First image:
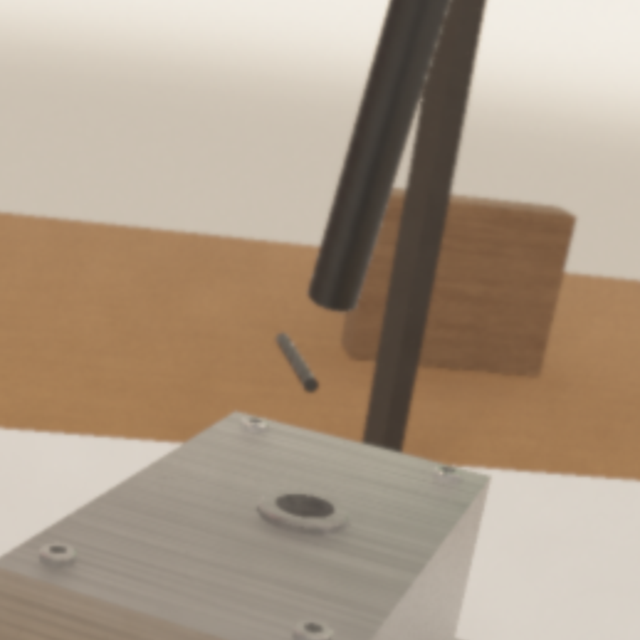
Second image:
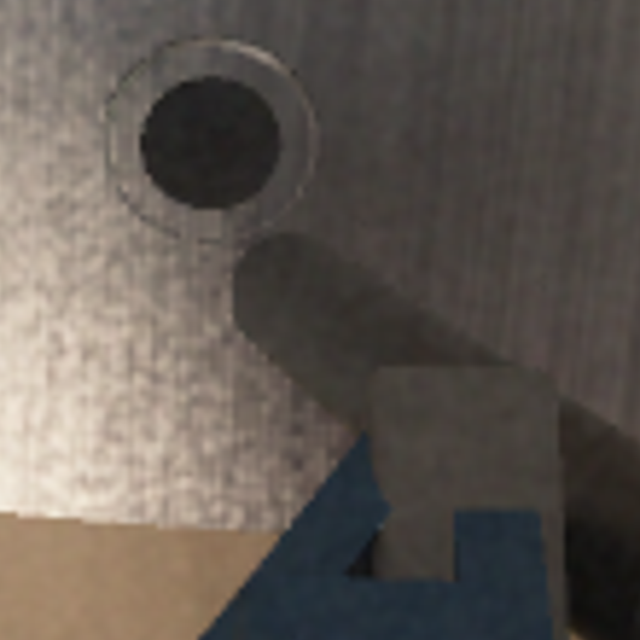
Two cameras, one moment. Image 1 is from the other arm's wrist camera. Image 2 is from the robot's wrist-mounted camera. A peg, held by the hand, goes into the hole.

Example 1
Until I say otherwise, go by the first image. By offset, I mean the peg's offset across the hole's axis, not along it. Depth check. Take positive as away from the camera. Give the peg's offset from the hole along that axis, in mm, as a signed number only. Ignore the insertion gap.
-3.3

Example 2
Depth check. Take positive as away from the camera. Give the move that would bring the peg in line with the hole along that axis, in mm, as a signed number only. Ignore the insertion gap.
+3.3

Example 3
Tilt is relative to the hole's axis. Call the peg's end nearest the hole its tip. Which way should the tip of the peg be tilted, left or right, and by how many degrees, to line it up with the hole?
Right, 7 degrees

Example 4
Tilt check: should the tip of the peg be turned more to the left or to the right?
right

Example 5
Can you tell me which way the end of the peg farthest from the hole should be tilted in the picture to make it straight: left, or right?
Left

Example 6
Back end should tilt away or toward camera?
away

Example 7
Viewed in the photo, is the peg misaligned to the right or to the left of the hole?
Left

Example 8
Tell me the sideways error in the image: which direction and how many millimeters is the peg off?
Left, 0.6 mm

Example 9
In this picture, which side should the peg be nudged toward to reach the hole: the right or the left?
It should be nudged toward the right.
